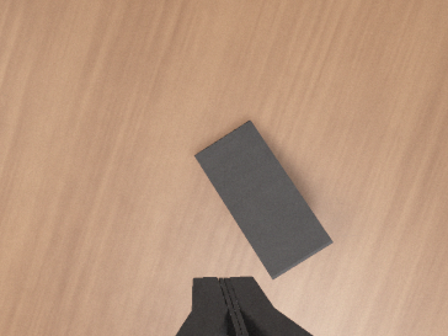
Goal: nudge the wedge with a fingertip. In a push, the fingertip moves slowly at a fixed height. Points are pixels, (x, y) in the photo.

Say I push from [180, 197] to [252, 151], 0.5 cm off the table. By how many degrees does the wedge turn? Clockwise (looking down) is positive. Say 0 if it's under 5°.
44

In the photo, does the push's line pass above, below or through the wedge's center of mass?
Above it

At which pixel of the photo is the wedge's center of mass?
[268, 210]

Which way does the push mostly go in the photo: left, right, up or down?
right
